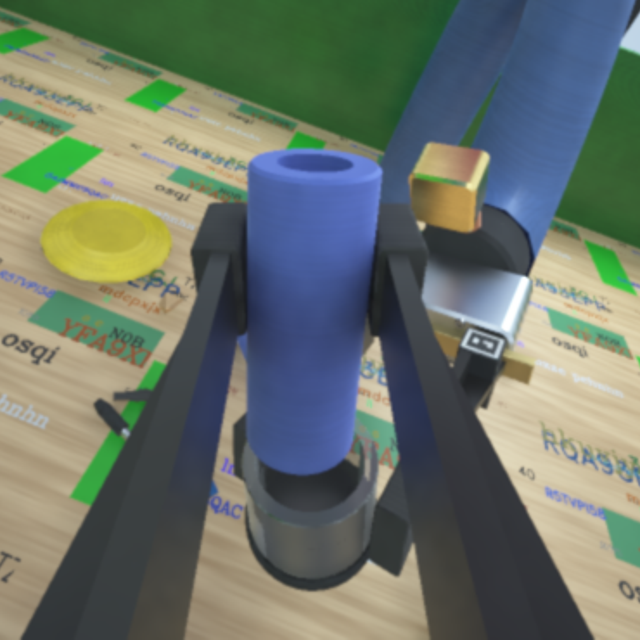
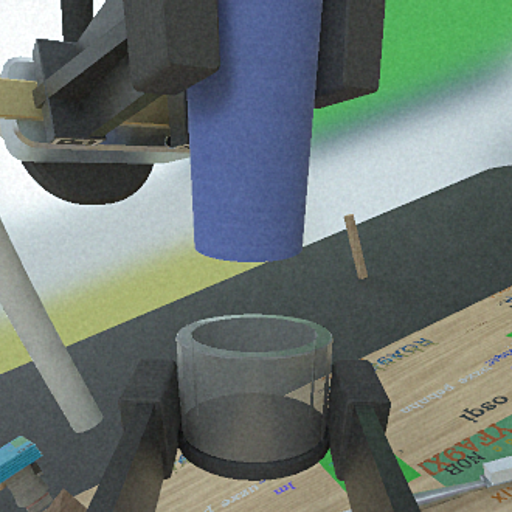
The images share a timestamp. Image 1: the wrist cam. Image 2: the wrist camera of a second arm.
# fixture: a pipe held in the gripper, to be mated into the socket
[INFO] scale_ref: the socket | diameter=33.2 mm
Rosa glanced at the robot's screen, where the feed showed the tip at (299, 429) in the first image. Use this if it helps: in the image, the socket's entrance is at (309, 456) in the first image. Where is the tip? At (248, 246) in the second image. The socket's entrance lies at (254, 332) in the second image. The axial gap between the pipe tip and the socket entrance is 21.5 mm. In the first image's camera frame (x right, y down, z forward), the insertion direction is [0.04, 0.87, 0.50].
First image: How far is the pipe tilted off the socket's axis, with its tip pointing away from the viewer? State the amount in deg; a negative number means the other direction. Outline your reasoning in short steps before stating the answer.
If it were straight, the pipe would be seen about 37° from end-on
It's seen about 46° from end-on
Its rear end leans 46 - 37 = 9° away from the viewer, so its tip points toward the viewer
Answer: -9
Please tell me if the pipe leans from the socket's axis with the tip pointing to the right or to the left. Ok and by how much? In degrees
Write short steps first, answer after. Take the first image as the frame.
Tip at (299, 429)
50 mm back along its center line: (309, 259)
If it were straight, that would be at (292, 277)
The difference has a component of 18.0 px to the right
At about 4.51 px/mm, that's 18.0 / 4.51 = 4.0 mm
Its rear end leans asin(4.0 / 50) = 5° that way, so its tip points to the left
Answer: left, 5°
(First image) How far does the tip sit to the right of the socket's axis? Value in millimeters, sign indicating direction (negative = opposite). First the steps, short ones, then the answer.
Tip at (299, 429), socket at (309, 456)
Gap along the axis ≈ 21.5 mm
Pushed straight in, it lands at (301, 478)
Its miss has a component of 8.6 px to the left
Scale that way ≈ 3.39 px/mm
Offset = 8.6 / 3.39 = 2.5 mm
Answer: -2.5
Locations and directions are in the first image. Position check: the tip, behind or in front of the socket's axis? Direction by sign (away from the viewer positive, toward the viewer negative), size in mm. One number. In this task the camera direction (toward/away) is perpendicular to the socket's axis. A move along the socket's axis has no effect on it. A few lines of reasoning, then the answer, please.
The first image: tip at (299, 429), socket at (309, 456)
The second image: tip at (248, 246), socket at (254, 332)
Let g be the gap along the axis, d the offset away from the first image's camera, and s the offset to the right in the first image
s ≈ -2.5 mm
In the first image it looks 6.4 mm out along the axis: 0.56 g + 0.83 d + 0.01 s = 6.4
In the second image it looks 22.6 mm out along the axis: 0.96 g - 0.23 d - 0.15 s = 22.6
Solving: g = 21.5 mm, d = -6.8 mm
Answer: -6.8
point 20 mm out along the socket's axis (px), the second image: (254, 255)
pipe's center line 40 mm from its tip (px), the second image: (251, 59)
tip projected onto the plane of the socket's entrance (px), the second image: (248, 325)
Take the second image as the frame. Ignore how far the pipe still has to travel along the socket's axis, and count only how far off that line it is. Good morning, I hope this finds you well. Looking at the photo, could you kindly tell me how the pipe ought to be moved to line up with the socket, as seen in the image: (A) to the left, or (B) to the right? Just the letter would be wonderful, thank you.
B
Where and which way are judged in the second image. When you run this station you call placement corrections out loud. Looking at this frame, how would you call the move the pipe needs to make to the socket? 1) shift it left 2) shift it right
2
